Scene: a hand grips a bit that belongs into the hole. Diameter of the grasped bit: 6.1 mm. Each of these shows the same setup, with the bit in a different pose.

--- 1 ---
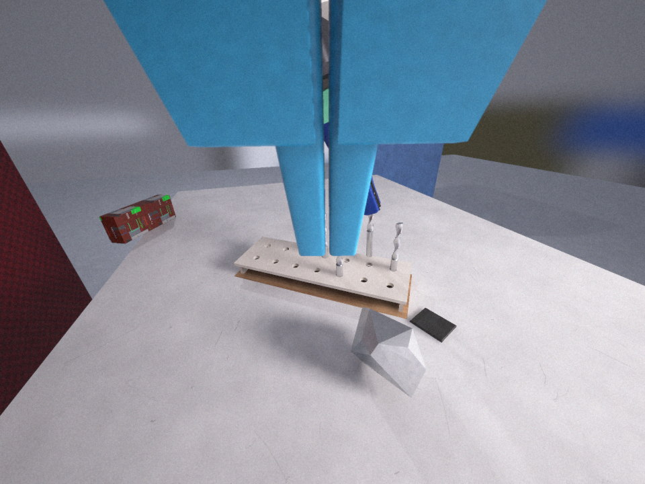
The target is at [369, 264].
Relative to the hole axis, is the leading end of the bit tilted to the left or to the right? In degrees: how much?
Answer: 2° right
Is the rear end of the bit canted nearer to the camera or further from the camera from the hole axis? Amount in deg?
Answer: 1° nearer
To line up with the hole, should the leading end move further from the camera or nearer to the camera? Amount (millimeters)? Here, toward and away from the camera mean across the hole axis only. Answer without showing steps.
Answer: 7.0 mm nearer
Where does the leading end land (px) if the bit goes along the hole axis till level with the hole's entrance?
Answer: [368, 260]

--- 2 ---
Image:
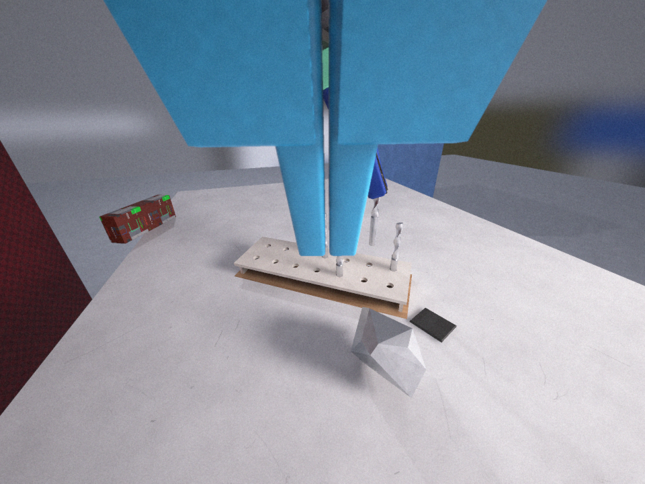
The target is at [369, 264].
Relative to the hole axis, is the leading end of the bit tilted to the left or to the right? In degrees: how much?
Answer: 1° left
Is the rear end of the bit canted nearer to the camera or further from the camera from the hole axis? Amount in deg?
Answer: 2° nearer
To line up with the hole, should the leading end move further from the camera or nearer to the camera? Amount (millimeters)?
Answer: 2.0 mm further
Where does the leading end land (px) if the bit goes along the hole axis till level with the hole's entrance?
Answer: [370, 266]

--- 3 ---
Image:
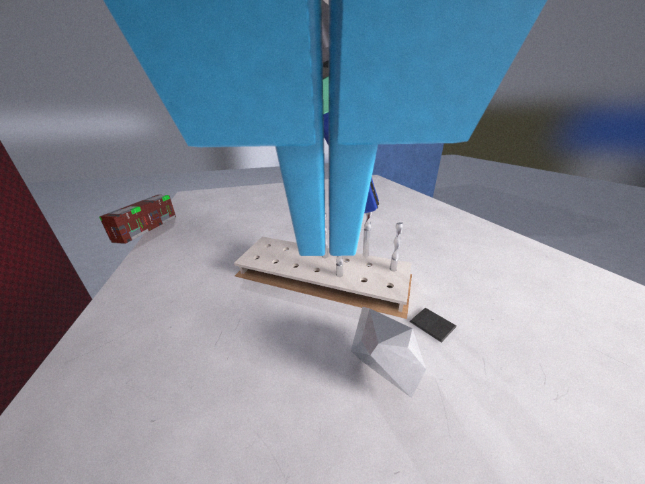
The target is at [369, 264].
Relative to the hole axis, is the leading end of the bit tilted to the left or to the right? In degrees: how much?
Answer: 0°
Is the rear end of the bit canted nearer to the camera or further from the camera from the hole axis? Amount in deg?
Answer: 0°
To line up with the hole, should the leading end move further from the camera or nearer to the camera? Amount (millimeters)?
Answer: 0.5 mm nearer
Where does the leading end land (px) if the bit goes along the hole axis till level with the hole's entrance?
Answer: [365, 264]

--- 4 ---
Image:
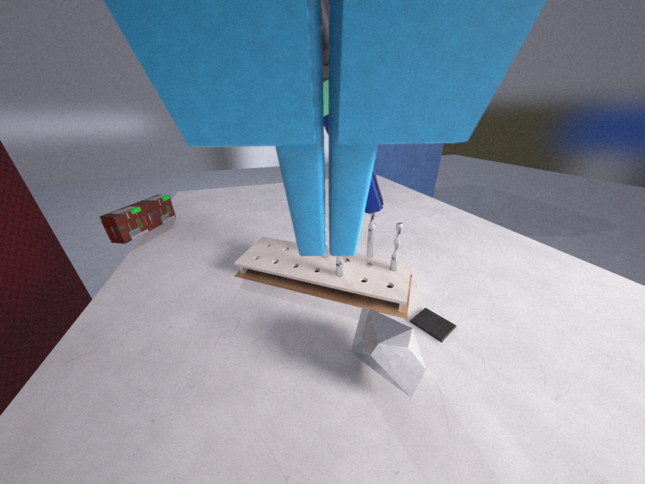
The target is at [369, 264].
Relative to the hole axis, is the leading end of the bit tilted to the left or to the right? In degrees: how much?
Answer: 0°
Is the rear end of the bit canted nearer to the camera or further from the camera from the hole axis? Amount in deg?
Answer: 0°
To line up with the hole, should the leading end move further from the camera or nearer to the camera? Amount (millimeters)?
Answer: 0.0 mm
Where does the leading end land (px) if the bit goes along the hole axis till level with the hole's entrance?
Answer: [369, 264]

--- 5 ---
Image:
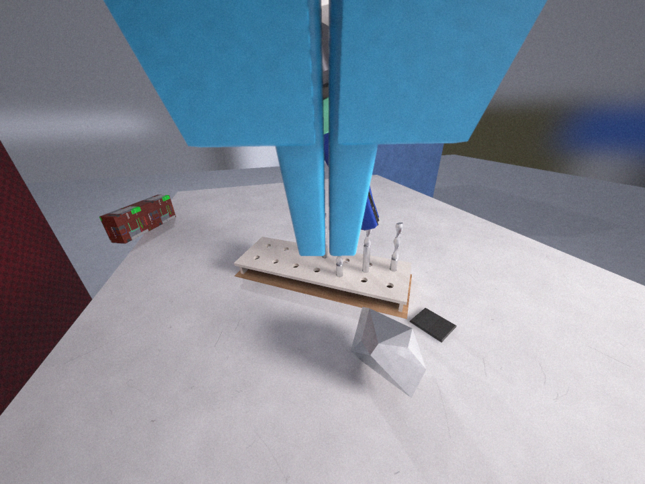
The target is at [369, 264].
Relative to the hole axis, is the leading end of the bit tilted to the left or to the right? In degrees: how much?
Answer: 0°
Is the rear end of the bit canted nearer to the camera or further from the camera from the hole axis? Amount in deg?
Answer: 1° further
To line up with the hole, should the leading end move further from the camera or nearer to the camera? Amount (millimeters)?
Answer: 10.4 mm further
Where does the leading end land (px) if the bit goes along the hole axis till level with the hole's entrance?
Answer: [365, 271]

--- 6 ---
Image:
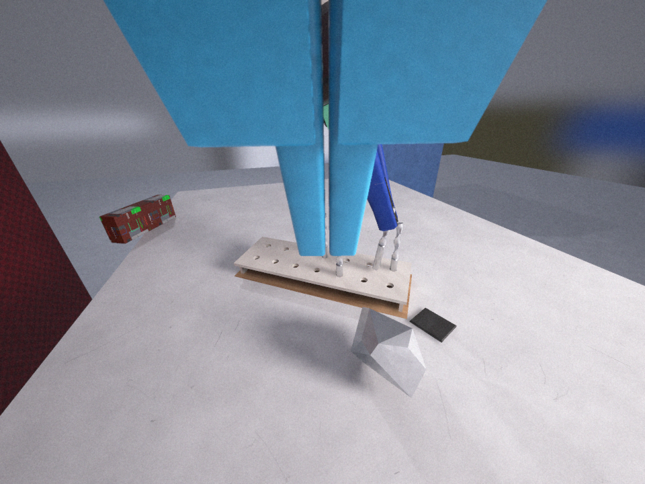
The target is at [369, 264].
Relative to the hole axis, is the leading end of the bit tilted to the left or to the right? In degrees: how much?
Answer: 7° left
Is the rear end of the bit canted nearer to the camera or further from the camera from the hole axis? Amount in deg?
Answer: 5° nearer
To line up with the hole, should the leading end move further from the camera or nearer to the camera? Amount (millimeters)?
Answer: 8.6 mm further
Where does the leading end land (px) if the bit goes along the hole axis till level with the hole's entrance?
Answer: [375, 271]

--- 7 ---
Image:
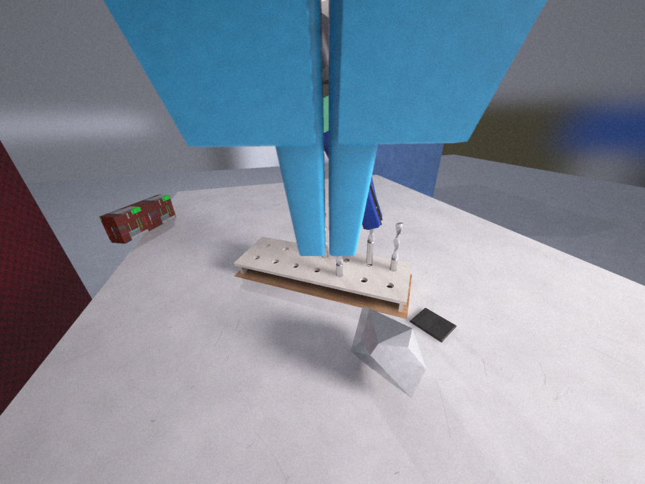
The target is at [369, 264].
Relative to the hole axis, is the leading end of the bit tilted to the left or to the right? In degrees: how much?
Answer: 0°
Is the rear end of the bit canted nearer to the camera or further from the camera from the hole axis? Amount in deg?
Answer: 12° nearer
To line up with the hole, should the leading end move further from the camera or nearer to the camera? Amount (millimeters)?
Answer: 0.1 mm nearer
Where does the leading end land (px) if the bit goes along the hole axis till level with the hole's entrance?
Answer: [369, 264]

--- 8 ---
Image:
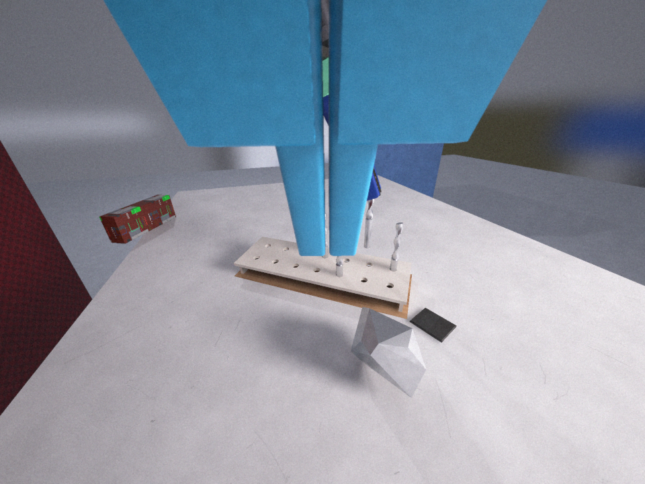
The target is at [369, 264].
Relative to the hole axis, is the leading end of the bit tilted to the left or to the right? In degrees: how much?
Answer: 0°
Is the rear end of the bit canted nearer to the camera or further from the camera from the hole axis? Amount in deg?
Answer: 4° further
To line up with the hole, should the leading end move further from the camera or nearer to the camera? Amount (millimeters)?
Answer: 0.4 mm nearer
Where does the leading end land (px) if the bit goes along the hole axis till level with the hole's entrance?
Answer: [366, 264]
